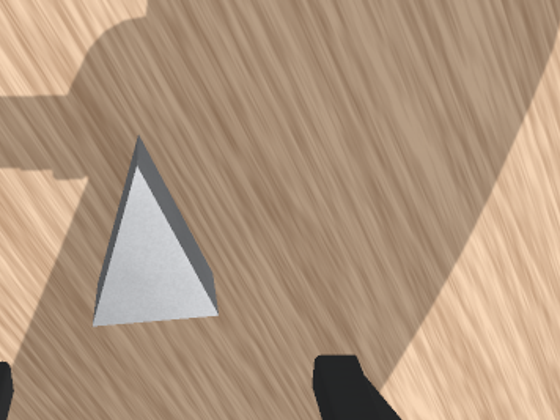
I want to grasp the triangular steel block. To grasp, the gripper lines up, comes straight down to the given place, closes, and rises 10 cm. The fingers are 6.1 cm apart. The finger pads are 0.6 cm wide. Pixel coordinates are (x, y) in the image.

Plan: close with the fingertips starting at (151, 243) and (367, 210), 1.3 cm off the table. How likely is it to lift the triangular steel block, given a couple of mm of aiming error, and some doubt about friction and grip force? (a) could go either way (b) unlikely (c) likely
b
